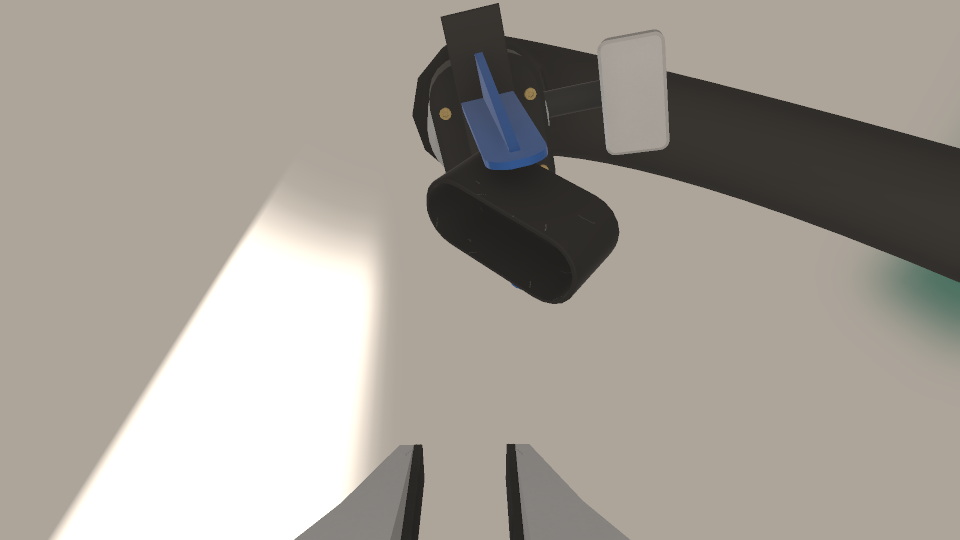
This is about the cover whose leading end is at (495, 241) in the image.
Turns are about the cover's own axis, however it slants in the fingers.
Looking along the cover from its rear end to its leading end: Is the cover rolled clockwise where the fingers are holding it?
no
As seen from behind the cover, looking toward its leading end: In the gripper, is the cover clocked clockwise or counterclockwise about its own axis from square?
counterclockwise
